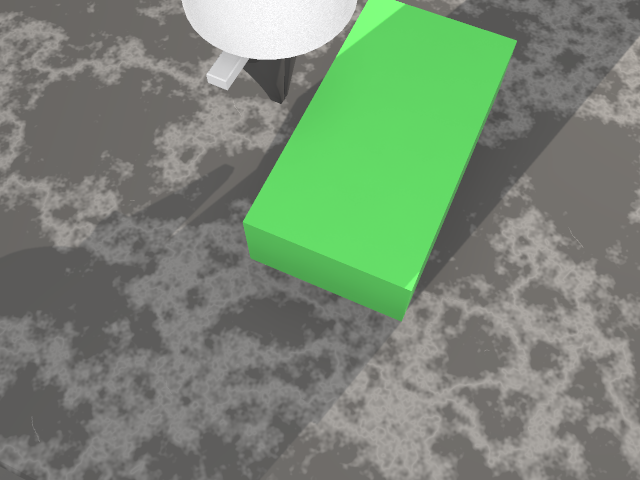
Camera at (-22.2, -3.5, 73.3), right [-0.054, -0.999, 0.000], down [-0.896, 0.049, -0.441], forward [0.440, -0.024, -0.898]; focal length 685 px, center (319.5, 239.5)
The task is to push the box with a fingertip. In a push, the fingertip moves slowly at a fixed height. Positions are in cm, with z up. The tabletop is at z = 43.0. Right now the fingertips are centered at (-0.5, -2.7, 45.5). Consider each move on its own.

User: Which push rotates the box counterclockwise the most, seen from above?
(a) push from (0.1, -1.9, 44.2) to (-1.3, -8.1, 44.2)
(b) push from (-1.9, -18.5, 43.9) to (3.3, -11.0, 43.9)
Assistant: (b)

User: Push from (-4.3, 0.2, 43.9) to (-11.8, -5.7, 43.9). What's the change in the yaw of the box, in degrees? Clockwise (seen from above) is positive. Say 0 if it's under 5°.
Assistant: -35

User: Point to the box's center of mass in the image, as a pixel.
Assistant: (386, 147)
